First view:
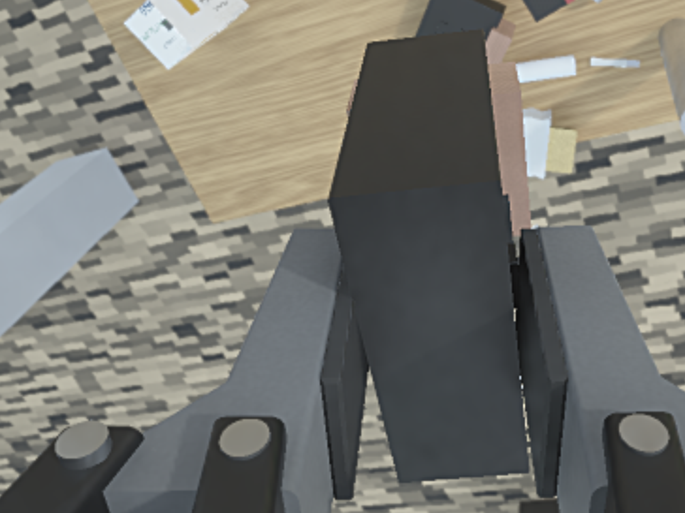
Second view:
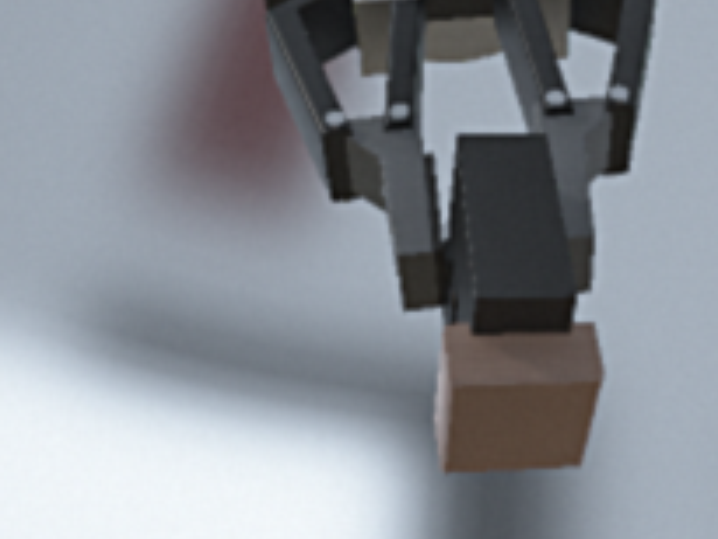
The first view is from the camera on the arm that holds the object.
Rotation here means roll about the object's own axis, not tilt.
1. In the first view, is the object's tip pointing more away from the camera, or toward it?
Away
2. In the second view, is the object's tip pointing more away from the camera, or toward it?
Toward
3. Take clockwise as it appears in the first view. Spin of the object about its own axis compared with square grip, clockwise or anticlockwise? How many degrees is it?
Anticlockwise, 7°
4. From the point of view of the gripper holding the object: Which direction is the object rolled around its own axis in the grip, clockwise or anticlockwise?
Anticlockwise
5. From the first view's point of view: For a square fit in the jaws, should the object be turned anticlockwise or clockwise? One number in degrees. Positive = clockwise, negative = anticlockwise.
7
